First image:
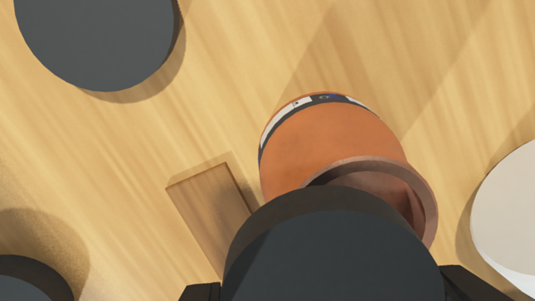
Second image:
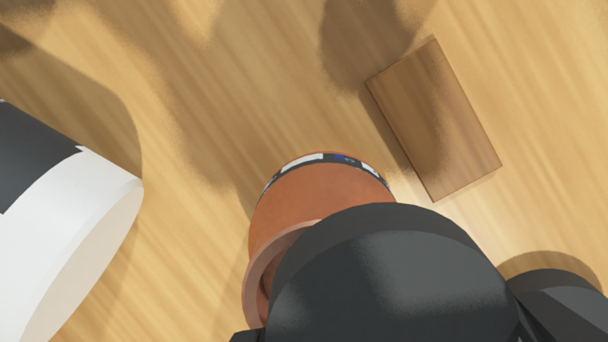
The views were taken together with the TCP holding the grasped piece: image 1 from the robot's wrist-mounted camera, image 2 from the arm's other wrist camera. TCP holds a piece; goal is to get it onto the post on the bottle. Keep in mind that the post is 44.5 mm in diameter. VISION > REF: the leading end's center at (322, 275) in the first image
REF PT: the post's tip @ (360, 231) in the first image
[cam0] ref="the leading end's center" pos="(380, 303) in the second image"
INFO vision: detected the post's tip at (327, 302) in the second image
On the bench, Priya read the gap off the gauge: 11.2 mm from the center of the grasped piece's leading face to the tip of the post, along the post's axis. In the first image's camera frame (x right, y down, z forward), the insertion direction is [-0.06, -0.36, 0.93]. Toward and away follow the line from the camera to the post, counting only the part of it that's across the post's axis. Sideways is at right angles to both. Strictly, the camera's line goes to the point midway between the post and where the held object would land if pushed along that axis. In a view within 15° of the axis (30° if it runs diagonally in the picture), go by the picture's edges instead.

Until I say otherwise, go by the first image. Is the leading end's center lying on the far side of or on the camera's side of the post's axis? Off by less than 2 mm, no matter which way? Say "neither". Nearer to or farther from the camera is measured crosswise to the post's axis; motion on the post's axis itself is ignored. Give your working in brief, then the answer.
The first image: leading end at (322, 275), post at (360, 231)
The second image: leading end at (380, 303), post at (327, 302)
Let g be the gap along the axis, d the offset away from the first image's camera, and s the offset to the right in the first image
s ≈ -13.4 mm
In the first image it looks 5.8 mm out along the axis: 0.6 g + 0.8 d + 0.08 s = 5.8
In the second image it looks 0.2 mm out along the axis: 0.52 g - 0.75 d + 0.4 s = 0.2
Solving: g = 11.1 mm, d = 0.3 mm
So: neither
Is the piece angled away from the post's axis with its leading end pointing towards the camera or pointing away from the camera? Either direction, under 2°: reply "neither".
Away
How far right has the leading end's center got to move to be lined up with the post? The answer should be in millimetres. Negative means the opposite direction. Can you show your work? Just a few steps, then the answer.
Leading end at (322, 275), post at (360, 231)
Gap along the axis ≈ 11.2 mm
Pushed straight on, it lands at (315, 249)
Its miss has a component of 48.6 px left
Scale that way ≈ 3.62 px/mm
Offset = 48.6 / 3.62 = 13.4 mm
So: +13.4
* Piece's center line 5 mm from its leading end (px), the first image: (326, 288)
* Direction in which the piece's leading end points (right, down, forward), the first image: [-0.01, -0.30, 0.95]
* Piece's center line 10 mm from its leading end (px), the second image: (388, 333)
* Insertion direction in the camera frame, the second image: [0.05, -0.26, 0.96]
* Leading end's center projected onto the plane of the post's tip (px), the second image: (374, 279)
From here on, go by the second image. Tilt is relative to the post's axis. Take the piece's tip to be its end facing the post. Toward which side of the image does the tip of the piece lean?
Left
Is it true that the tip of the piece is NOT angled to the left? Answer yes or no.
no
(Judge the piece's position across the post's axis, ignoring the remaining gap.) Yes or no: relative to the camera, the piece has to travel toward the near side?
No
